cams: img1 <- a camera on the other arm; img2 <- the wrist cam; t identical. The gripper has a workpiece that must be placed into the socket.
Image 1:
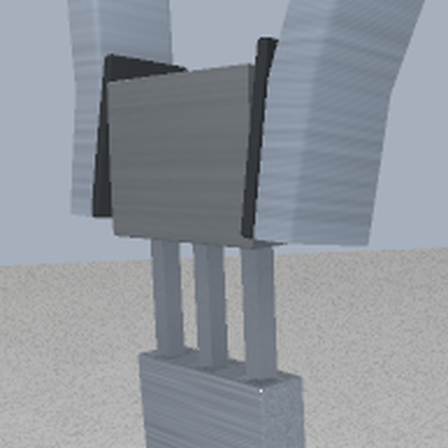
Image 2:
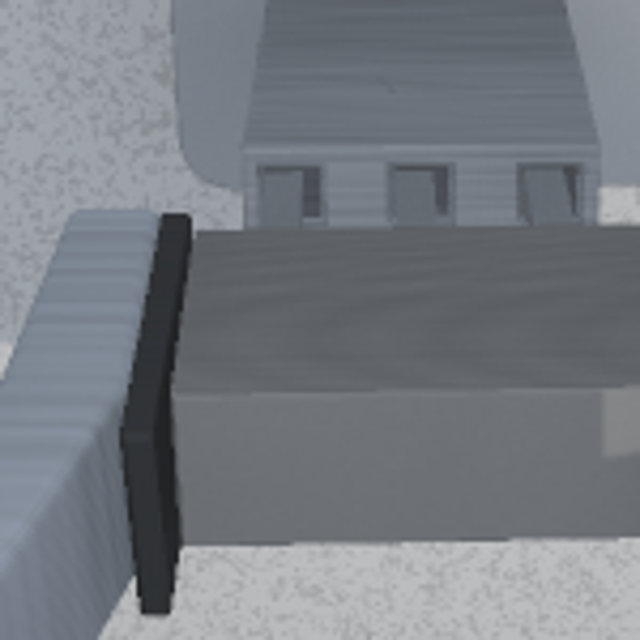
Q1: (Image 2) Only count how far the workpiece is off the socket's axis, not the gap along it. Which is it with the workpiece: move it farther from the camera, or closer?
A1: Move it farther from the camera, 0.9 mm.
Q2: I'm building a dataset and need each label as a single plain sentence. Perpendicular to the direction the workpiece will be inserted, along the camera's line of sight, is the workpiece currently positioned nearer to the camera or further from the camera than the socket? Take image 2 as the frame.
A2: It is positioned nearer to the camera.
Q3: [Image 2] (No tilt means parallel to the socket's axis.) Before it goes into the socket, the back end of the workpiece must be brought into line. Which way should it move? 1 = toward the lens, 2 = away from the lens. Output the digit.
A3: 1
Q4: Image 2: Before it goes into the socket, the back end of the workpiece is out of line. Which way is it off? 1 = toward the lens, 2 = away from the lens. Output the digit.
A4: 2
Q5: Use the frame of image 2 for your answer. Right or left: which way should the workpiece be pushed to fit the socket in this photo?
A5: It should be pushed to the right.
